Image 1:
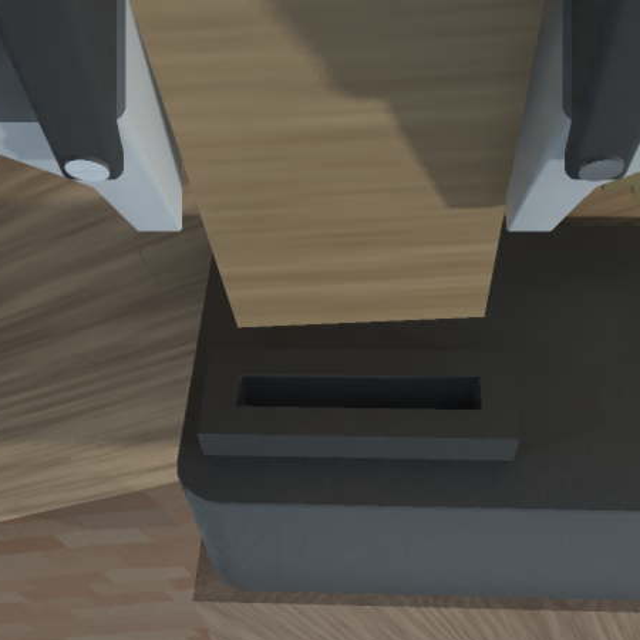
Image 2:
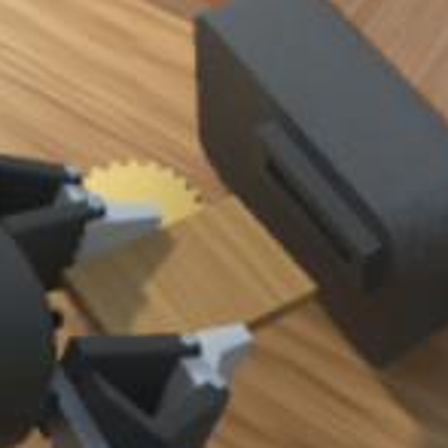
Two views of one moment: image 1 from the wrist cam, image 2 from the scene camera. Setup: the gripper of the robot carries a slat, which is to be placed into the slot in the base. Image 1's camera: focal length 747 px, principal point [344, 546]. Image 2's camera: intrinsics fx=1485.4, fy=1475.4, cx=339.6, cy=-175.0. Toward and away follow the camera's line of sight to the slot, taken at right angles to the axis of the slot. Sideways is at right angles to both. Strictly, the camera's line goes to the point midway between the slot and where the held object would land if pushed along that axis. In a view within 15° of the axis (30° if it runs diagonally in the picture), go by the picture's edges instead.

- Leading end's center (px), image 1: [359, 308]
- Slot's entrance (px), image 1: [358, 391]
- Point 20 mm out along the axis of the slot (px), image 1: [358, 310]
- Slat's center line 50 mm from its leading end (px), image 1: [341, 35]
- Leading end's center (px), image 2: [273, 246]
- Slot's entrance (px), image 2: [306, 210]
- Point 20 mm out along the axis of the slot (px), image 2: [250, 241]
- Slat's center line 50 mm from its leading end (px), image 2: [131, 314]
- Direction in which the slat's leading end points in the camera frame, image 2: [0.78, -0.22, 0.59]
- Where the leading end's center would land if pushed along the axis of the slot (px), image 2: [306, 228]
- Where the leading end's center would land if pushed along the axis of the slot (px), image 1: [359, 355]
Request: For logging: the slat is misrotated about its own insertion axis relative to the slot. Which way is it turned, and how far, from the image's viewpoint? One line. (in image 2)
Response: counterclockwise 2 degrees
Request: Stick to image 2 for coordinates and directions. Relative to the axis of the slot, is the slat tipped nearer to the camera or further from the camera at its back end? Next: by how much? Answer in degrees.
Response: Nearer, 9°
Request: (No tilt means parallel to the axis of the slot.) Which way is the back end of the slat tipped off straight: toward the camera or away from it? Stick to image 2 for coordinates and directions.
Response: The back end is tipped toward the camera.
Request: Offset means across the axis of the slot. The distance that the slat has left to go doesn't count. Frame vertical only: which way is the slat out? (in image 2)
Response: Toward the bottom
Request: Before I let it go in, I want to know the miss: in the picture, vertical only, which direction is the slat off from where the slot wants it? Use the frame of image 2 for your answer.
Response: Down
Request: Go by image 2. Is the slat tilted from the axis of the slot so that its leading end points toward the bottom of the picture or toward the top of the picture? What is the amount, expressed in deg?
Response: Down, 3°
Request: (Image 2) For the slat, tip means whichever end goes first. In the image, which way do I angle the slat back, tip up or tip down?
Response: Tip up
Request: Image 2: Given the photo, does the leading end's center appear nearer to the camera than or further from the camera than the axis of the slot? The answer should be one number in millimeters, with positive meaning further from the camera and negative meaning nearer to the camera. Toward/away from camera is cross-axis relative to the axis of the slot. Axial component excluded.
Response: +7.4
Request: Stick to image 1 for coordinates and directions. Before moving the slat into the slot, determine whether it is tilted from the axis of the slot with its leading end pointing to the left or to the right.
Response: Right
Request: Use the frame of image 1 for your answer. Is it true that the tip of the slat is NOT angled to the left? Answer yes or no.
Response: yes
